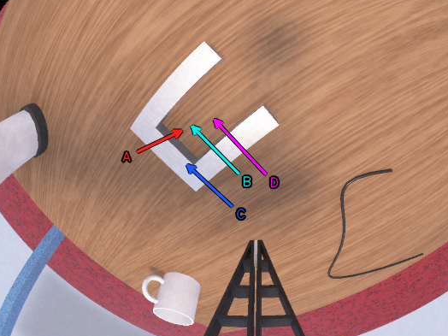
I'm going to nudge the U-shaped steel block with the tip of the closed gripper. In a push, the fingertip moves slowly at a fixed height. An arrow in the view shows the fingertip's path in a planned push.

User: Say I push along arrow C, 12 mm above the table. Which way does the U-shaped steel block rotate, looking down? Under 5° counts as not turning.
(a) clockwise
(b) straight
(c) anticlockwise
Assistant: a
